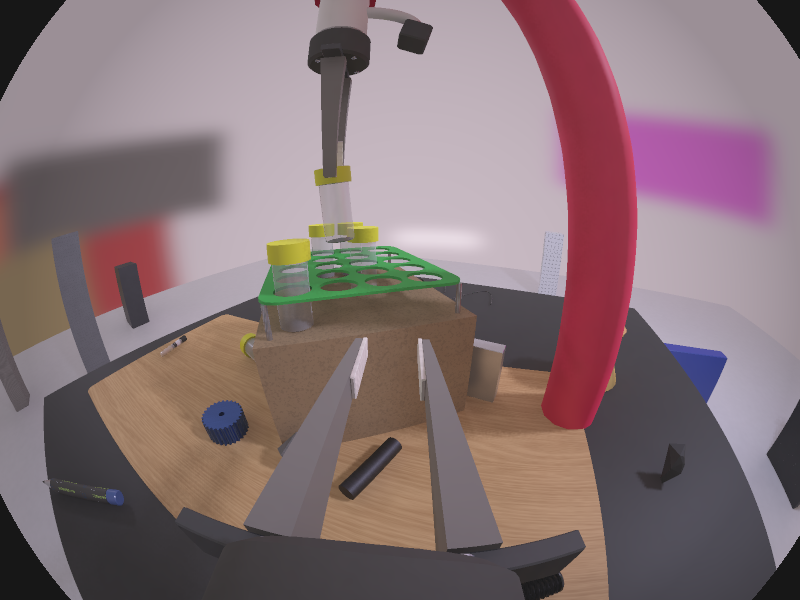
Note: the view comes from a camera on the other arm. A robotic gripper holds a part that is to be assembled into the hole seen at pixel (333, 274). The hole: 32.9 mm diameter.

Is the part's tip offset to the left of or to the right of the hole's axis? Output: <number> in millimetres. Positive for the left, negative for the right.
-8.6

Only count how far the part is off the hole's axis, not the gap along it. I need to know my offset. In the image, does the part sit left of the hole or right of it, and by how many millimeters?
Right of it, 8.6 mm

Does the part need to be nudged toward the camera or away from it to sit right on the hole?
Toward it

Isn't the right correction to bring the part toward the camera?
Yes

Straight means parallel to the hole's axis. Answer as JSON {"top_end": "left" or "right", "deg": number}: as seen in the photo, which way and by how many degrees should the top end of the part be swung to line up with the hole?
{"top_end": "right", "deg": 6}

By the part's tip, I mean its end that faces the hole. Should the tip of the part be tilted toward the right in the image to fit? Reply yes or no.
no

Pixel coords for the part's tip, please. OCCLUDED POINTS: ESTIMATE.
[340, 240]

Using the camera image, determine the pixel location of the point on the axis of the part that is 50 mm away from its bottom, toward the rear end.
[334, 189]

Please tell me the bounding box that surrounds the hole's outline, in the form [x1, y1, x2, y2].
[316, 269, 350, 278]

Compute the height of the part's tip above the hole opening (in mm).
30.4 mm

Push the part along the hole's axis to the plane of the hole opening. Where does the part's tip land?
[341, 270]

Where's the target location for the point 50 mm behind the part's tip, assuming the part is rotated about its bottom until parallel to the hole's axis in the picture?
[339, 189]
